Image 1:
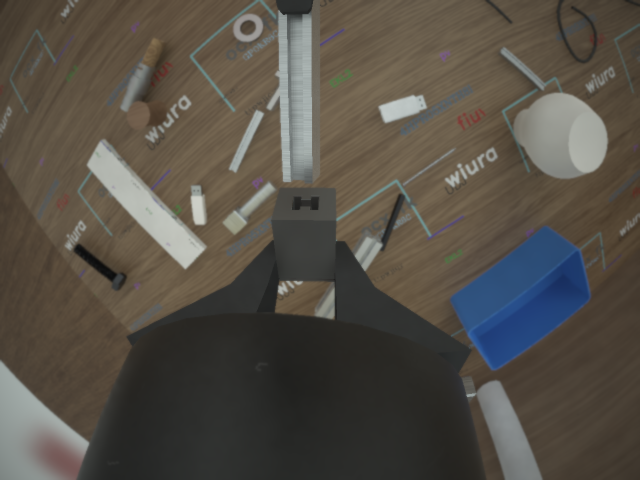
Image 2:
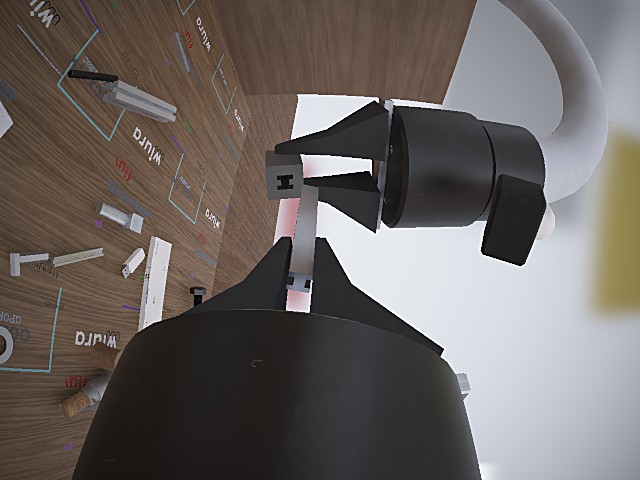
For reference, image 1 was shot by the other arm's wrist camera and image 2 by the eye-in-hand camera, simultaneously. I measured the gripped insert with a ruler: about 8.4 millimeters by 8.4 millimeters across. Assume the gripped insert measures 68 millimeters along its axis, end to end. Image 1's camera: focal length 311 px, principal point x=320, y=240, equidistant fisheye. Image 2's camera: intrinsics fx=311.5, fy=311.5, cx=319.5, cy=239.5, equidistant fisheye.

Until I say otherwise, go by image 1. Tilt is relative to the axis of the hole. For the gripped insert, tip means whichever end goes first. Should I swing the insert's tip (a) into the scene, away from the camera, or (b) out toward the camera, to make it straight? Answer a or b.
a
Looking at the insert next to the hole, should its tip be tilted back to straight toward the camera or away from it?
Its tip should be tilted back away from the camera.
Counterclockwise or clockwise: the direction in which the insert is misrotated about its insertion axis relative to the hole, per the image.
clockwise
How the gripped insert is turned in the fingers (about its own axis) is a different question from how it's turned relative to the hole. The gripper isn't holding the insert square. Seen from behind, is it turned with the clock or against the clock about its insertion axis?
It's turned with the clock.
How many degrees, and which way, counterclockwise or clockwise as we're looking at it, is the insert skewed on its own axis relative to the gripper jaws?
12 degrees clockwise
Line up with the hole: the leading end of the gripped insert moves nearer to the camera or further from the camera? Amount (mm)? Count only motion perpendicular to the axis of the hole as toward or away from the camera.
further, 12 mm
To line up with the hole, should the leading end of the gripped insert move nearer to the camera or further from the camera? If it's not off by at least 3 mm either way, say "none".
further
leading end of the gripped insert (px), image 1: x=302, y=178
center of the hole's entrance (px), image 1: x=305, y=202
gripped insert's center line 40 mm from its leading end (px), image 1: x=299, y=34
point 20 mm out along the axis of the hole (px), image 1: x=303, y=148
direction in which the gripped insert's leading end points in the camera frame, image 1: [0.00, 0.87, 0.49]
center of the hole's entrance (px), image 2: x=285, y=182
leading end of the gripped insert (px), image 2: x=309, y=192
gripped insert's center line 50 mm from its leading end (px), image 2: x=302, y=250
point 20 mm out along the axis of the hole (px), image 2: x=287, y=198
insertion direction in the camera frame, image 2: [-0.15, -0.57, 0.81]
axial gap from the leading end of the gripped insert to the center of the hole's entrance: 16 mm
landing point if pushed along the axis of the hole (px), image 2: x=305, y=180
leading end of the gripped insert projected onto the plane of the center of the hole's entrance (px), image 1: x=304, y=222
